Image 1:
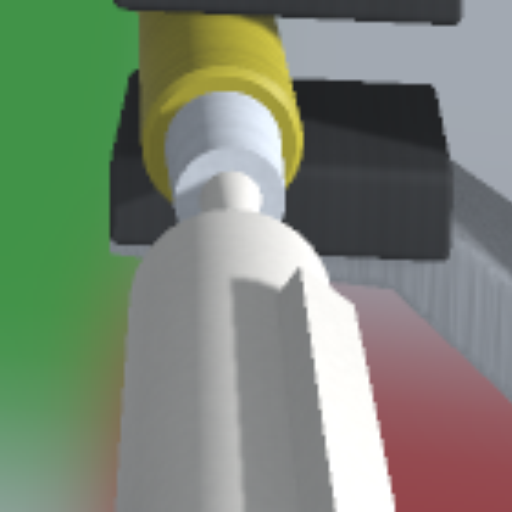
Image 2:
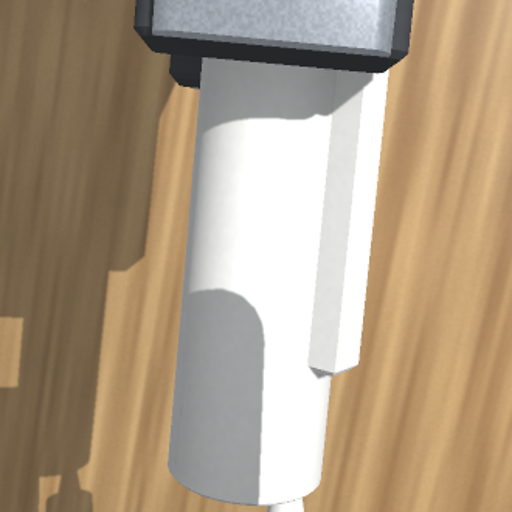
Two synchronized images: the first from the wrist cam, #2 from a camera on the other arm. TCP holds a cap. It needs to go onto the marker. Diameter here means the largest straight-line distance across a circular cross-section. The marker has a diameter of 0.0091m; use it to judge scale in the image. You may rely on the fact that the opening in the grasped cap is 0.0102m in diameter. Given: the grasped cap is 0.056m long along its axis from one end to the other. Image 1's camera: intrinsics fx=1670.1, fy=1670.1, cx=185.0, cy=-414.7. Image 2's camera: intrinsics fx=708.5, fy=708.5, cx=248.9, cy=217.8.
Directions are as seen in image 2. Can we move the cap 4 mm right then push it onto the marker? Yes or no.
No. Swing the cap's rear end 3° left and 2° closer to the camera, pivoting on its leading end. Then make that move, and slide it straight on.
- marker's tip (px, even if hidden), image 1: (235, 240)
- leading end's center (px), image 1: (230, 305)
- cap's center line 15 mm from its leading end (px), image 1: (237, 430)
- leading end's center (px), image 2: (244, 470)
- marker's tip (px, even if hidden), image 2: (286, 489)
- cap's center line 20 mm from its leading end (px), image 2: (264, 254)
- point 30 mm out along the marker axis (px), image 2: (299, 159)
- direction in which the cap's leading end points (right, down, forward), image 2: [-0.09, 0.99, 0.07]
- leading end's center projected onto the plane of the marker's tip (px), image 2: (243, 486)
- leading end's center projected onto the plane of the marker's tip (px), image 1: (229, 293)
